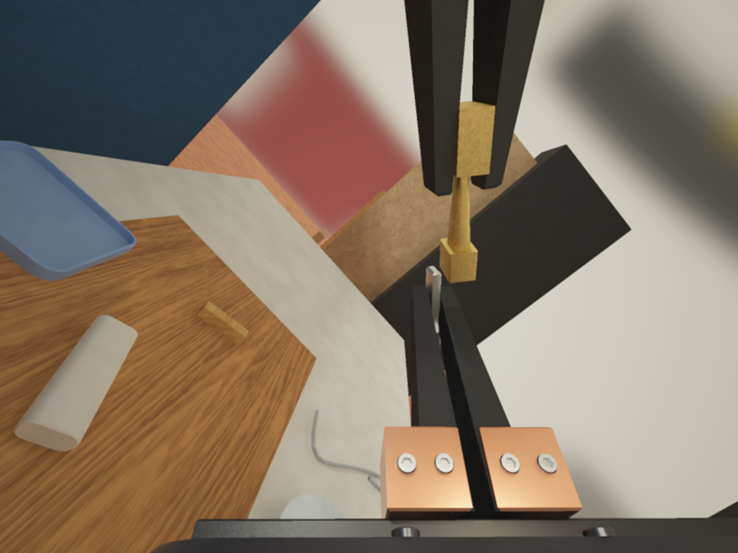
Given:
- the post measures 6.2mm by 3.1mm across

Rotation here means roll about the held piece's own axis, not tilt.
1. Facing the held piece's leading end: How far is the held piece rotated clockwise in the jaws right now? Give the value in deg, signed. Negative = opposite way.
-8

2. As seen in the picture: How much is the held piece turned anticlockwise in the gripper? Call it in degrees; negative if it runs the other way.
-8
